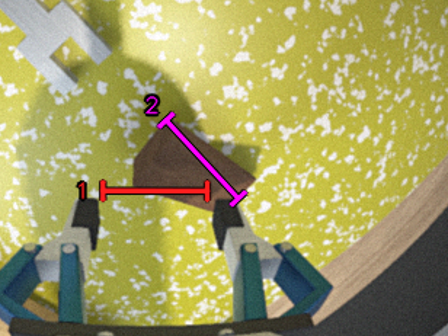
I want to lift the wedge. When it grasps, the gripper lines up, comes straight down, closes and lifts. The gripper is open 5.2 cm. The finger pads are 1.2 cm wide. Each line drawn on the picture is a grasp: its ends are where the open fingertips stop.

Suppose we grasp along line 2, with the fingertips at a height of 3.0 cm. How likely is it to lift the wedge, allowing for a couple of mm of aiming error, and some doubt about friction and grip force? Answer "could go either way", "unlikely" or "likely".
unlikely
